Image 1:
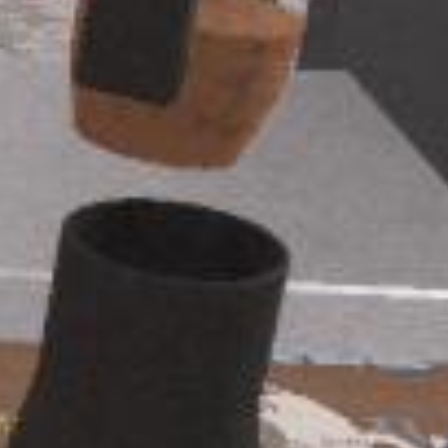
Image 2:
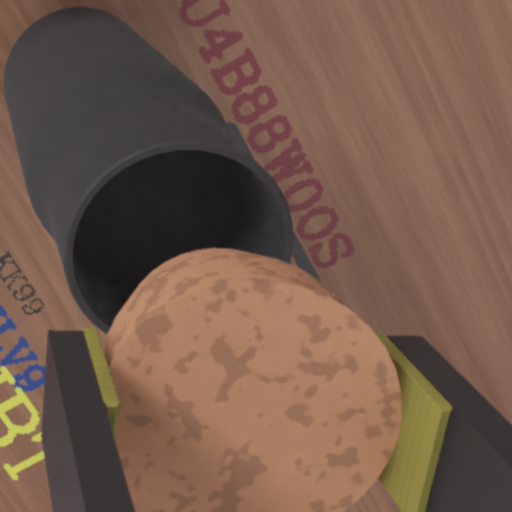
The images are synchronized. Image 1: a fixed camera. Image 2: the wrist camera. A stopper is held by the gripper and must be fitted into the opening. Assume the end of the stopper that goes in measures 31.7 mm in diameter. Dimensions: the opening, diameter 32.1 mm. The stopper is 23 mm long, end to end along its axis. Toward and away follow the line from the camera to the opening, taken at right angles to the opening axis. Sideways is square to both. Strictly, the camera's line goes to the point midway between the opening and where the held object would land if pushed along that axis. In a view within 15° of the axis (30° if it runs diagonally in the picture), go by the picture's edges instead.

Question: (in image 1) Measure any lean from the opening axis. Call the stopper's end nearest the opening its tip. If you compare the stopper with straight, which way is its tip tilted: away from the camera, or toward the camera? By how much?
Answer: Toward the camera, 5 degrees
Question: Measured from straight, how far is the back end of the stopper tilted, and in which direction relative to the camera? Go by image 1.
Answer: 5°, away from the camera
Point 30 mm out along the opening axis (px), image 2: (236, 348)
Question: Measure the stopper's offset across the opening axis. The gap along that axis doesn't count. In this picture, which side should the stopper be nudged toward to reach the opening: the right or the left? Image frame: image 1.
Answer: It should be nudged toward the right.
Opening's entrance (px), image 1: (175, 239)
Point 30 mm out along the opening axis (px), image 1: (208, 61)
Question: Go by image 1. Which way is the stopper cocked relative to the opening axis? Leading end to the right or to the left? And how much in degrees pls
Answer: 4° left
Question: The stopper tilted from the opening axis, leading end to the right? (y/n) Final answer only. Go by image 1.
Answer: No
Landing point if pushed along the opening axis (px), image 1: (137, 233)
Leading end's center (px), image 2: (213, 333)
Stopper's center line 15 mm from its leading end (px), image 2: (233, 385)
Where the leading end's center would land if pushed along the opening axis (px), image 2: (185, 285)
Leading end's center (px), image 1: (154, 142)
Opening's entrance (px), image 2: (178, 251)
